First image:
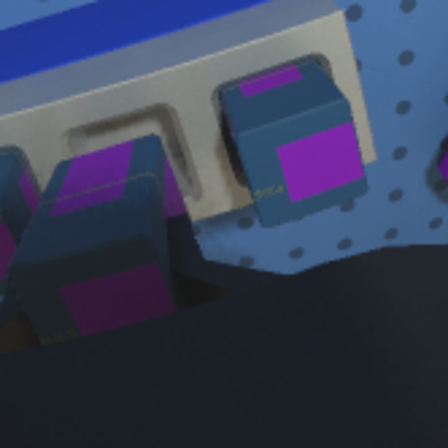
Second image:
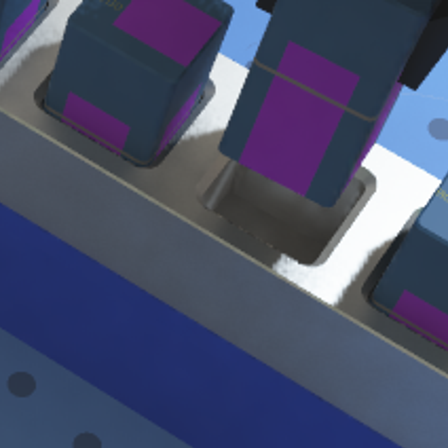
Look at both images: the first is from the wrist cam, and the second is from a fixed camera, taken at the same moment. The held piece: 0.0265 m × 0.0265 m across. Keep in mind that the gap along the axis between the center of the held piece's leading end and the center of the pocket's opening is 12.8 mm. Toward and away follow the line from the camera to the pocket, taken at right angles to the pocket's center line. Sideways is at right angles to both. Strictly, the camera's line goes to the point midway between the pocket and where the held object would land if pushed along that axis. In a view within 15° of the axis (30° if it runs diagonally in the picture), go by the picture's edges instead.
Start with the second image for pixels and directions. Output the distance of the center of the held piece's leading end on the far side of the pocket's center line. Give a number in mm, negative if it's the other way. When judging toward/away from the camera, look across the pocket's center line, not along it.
+0.3
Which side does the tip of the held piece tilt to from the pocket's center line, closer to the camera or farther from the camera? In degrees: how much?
6.9° closer
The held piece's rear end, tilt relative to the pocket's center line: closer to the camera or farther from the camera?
Farther
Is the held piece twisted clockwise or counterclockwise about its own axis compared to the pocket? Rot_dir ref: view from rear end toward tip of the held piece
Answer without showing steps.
Counterclockwise
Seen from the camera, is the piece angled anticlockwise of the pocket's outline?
Yes
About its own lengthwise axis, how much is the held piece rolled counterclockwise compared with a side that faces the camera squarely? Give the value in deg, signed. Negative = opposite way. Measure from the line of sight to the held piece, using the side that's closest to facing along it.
-7.3
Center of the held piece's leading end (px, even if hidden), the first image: (124, 195)
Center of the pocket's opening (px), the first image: (131, 169)
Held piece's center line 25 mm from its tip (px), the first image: (114, 243)
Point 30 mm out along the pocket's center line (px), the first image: (131, 232)
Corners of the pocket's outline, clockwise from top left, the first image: (63, 137), (167, 107), (197, 197), (98, 224)
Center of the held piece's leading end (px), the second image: (297, 145)
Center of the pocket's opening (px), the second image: (286, 187)
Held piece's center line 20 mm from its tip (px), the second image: (329, 74)
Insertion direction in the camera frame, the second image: [-0.10, 0.47, 0.88]
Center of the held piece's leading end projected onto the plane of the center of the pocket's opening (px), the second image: (279, 183)
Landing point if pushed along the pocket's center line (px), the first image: (124, 170)
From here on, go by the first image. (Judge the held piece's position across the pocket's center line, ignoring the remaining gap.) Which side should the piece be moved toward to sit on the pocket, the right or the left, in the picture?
right
